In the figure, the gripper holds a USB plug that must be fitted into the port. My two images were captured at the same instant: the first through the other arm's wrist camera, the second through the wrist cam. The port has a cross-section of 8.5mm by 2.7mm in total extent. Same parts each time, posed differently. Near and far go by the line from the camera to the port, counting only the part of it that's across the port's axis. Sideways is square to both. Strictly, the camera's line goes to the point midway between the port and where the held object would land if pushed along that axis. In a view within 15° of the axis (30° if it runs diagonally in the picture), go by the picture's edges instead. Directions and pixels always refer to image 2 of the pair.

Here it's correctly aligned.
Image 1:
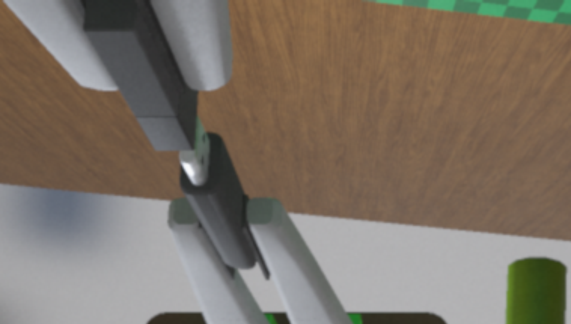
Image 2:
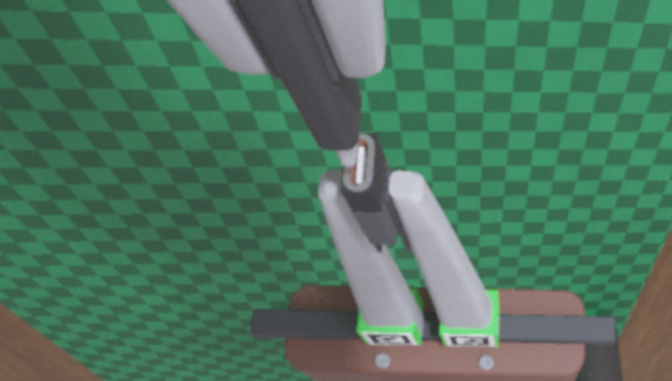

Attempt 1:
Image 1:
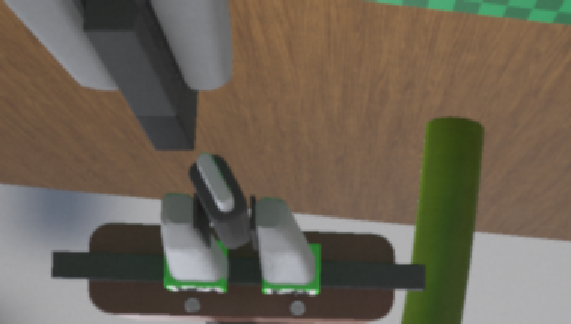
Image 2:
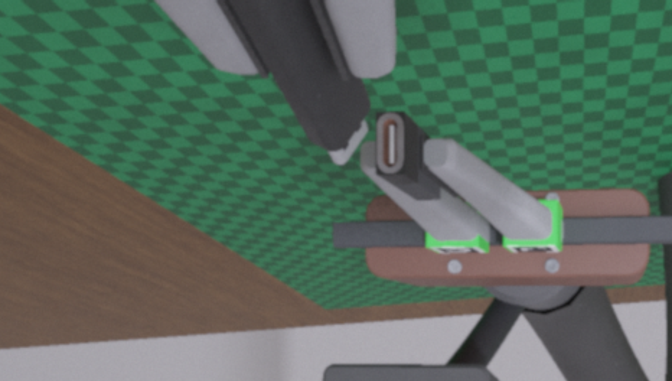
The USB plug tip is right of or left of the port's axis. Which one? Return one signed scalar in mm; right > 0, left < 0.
-2.5
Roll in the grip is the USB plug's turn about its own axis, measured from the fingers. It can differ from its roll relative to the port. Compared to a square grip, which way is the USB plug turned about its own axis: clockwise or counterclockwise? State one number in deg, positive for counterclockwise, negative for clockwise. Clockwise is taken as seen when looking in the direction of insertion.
-28
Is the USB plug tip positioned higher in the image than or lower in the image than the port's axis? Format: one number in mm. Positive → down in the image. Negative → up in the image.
3.3
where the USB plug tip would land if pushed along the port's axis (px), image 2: (377, 162)
